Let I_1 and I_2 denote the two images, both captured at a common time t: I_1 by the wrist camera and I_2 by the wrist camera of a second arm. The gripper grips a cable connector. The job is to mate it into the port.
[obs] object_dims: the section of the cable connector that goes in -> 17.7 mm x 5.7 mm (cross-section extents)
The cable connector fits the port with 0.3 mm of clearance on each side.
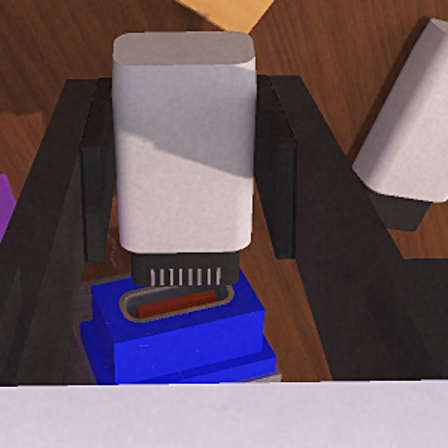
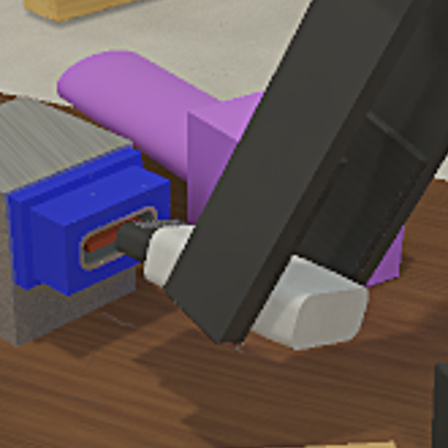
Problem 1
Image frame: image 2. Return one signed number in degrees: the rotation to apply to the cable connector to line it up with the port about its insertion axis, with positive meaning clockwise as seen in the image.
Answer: -18

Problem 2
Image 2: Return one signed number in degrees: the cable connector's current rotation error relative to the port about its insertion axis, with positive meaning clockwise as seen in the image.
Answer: 18

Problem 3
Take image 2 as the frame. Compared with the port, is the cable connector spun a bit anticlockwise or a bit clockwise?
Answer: clockwise

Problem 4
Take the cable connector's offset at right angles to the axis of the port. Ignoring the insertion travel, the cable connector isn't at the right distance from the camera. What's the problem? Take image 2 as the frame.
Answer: It's too close to the camera.

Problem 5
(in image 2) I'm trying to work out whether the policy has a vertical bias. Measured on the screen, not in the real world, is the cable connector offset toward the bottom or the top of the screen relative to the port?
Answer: Top

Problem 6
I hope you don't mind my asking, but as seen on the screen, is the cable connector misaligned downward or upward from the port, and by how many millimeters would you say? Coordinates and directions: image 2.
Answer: Upward, 2.9 mm
